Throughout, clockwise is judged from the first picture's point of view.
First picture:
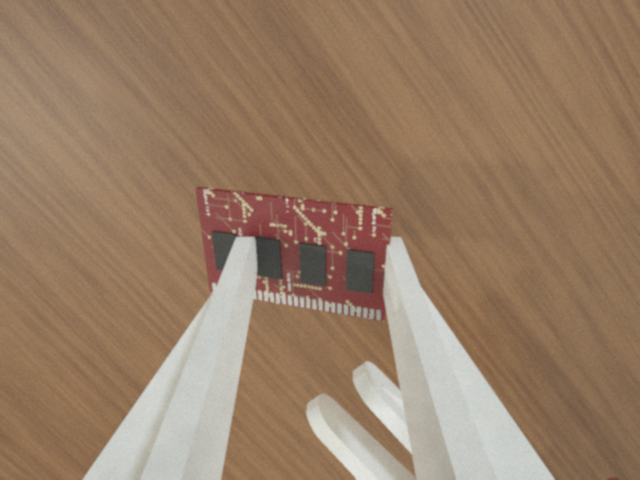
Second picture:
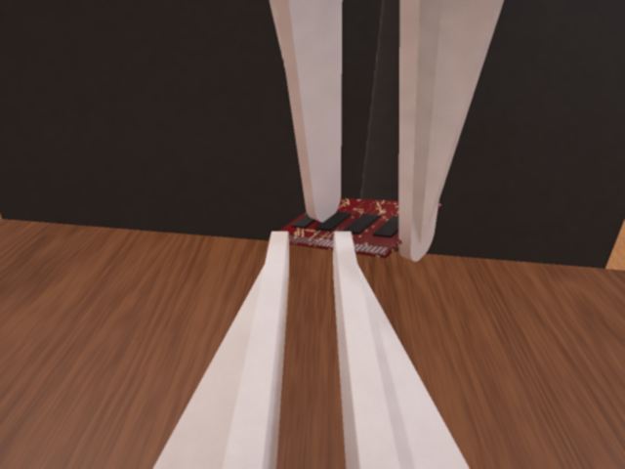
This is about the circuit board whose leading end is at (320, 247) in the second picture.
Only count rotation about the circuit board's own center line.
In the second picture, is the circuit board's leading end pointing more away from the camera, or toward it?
Toward

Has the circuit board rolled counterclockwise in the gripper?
No
